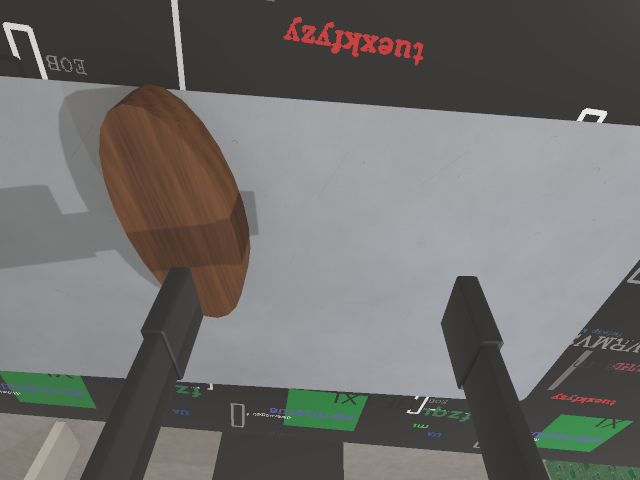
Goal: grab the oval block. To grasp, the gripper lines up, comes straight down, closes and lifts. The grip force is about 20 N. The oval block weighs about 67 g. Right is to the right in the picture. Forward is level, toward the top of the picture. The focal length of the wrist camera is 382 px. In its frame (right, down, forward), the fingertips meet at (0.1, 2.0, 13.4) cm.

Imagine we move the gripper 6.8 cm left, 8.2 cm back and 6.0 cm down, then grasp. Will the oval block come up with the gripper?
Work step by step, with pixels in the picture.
Open fingertips: (141, 308) and (284, 312)
Their height above the table: 0.9 cm
Way in: clear.
The fingers overlap it by 1.4 cm from their tips.
They only catch its edge, so the first finger pushes it aside.
Answer: No
